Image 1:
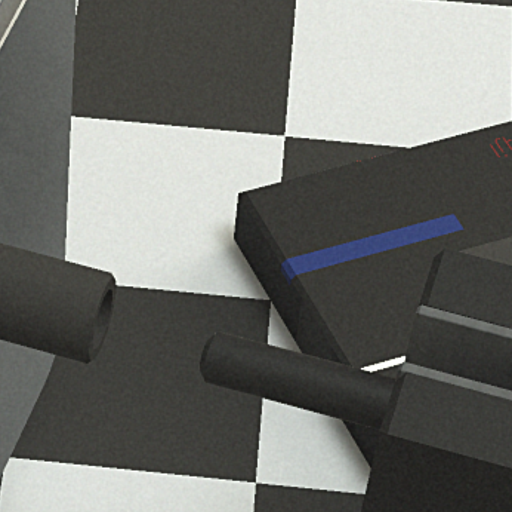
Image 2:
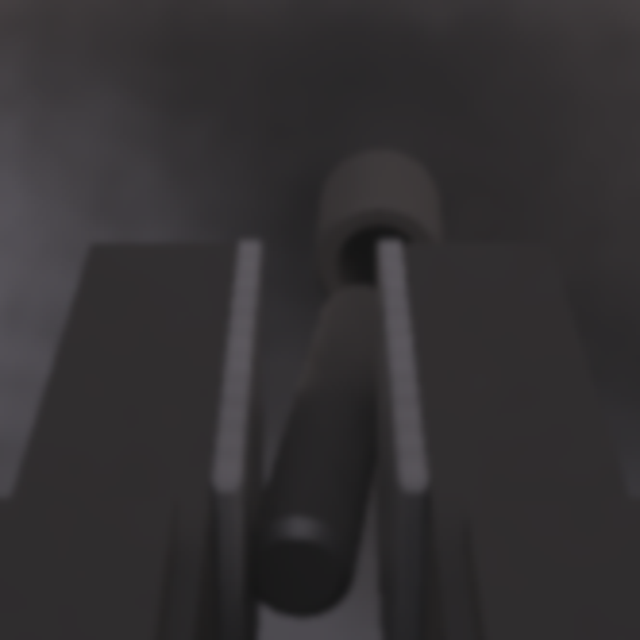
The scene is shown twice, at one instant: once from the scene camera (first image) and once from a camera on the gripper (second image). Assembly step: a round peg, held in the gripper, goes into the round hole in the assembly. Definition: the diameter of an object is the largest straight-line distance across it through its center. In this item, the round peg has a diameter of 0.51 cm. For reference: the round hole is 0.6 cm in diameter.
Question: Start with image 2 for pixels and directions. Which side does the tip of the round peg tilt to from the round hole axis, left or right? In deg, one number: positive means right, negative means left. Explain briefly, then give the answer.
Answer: Tip at (361, 319)
30 mm back along its center line: (316, 498)
If it were straight, that would be at (353, 537)
The difference has a component of 37.3 px left
At about 20.38 px/mm, that's 37.3 / 20.38 = 1.8 mm
Its tail end leans asin(1.8 / 30) = 3° that way, so its tip points right
So: 3

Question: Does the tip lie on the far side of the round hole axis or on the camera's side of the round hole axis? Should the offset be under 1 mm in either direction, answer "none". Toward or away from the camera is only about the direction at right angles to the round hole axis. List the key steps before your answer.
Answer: Image 2: tip at (361, 319), round hole at (379, 265)
Image 1: tip at (206, 355), round hole at (102, 319)
Let g be the gap along the axis, d the offset away from image 2's camera, and s the offset to the right in image 2
s ≈ -1.1 mm
In image 2 it looks 3.6 mm out along the axis: 0.34 g + 0.94 d + 0.01 s = 3.6
In image 1 it looks 10.5 mm out along the axis: 0.98 g + 0.14 d + 0.13 s = 10.5
Solving: g = 10.9 mm, d = -0.1 mm
So: none

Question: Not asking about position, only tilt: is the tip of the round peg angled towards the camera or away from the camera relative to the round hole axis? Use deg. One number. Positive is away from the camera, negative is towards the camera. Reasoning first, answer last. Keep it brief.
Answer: If it were straight, the round peg would be seen about 21° from end-on
It's seen about 18° from end-on
Its tail end leans 21 - 18 = 3° towards the camera, so its tip points away from the camera
So: 3

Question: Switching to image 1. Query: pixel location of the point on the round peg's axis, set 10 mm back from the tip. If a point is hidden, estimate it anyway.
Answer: (305, 382)

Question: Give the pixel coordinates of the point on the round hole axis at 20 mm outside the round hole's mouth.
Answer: (301, 372)

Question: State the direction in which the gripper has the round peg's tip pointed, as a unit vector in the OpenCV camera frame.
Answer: [-0.91, -0.26, 0.32]

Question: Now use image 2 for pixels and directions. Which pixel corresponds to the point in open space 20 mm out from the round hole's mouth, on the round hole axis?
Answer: (378, 376)

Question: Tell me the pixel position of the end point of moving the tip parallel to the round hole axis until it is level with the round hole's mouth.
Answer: (363, 263)

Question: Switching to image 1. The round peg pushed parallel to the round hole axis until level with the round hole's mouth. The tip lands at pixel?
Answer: (99, 326)

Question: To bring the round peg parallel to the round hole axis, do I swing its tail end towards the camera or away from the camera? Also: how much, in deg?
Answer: 5° away

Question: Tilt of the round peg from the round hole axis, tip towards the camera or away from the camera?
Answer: Away

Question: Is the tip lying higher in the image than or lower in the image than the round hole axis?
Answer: Lower

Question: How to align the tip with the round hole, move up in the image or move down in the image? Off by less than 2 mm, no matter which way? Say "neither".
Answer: neither
